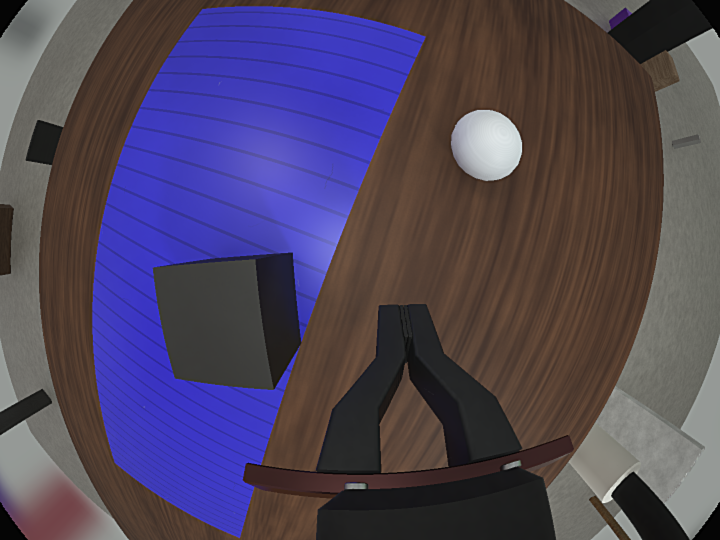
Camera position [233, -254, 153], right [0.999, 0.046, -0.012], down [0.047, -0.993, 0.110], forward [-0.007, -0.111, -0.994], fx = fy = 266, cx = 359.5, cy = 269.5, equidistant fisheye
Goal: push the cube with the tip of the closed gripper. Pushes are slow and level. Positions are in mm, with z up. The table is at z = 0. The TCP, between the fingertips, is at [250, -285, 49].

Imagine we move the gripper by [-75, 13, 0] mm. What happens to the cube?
It slides, and turns counterclockwise by about 15° (seen from above).
